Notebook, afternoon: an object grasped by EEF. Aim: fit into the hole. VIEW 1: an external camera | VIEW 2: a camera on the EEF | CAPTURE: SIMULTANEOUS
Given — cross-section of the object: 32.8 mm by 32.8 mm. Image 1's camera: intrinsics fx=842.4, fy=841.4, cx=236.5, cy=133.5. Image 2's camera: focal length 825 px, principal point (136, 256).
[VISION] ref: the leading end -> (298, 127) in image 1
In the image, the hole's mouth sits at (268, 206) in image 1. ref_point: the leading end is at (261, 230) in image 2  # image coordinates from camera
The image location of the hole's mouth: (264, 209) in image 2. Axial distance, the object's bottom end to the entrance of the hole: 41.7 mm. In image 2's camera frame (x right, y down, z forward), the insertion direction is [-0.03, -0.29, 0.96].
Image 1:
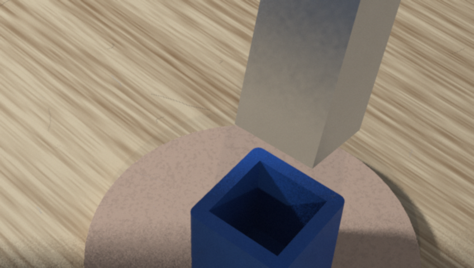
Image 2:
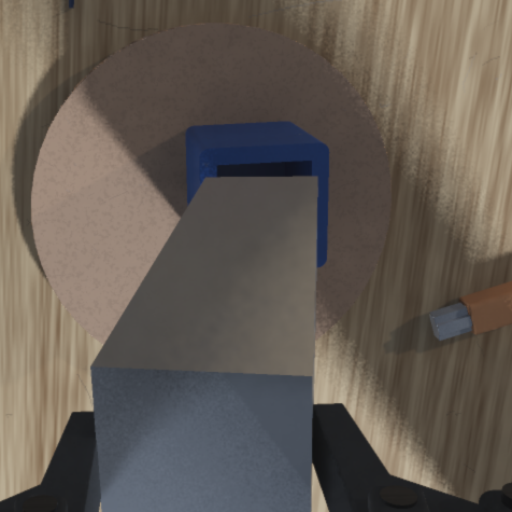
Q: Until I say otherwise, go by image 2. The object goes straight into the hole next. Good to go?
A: Not yet. Tilt the object's tail end 13.7° to the right, pivoting on its leading end. Shift the object 8.5 mm to the right and 3.7 mm toward the bottom of the picture. Then slide it straight in.
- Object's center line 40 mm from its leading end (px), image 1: (323, 30)
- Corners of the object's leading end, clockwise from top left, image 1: (234, 124), (285, 89), (359, 129), (312, 169)
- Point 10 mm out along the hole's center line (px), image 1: (269, 190)
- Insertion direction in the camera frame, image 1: [-0.03, 0.67, 0.74]
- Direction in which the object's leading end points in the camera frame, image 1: [-0.17, 0.79, 0.59]
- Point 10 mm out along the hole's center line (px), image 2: (269, 216)
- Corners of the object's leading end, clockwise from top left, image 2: (205, 177), (317, 176), (316, 282), (208, 280)
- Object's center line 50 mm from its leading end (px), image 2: (247, 286)
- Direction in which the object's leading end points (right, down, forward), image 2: [0.21, -0.31, 0.93]
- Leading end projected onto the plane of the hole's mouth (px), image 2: (240, 199)
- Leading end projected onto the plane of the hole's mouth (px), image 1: (289, 198)
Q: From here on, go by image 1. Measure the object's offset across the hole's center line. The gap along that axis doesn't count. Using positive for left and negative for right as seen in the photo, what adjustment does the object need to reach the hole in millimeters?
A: +7.8 mm
